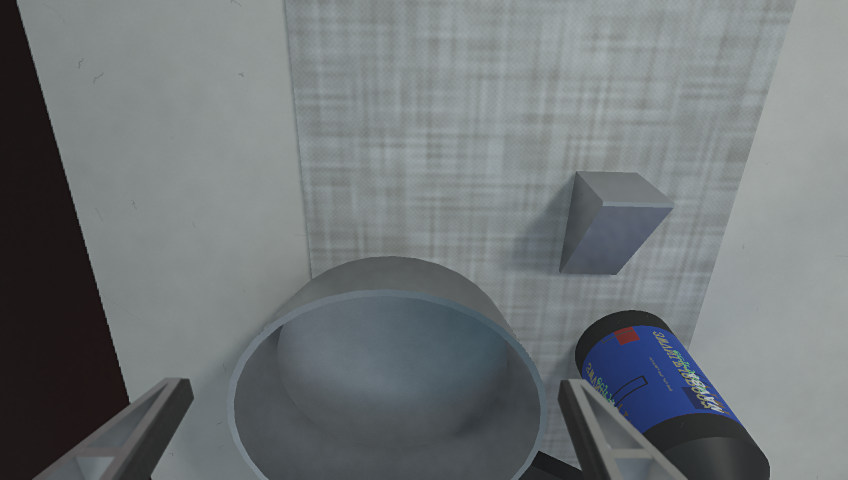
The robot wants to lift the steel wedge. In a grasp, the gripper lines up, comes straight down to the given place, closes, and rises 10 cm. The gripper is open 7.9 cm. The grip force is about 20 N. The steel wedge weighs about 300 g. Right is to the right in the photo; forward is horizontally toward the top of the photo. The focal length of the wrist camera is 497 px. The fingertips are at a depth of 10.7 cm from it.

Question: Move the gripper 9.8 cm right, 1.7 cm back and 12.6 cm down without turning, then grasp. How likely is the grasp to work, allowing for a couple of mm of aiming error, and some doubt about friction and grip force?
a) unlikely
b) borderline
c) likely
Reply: c

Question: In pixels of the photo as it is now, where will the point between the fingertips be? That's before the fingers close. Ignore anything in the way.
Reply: (613, 220)
